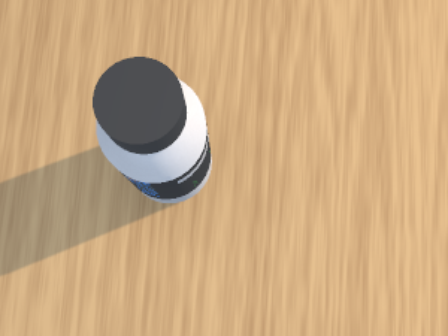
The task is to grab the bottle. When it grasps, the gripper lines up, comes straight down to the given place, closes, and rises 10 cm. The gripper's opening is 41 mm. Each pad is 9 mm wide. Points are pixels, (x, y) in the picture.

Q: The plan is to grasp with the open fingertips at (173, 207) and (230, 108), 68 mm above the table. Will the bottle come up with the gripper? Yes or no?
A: No
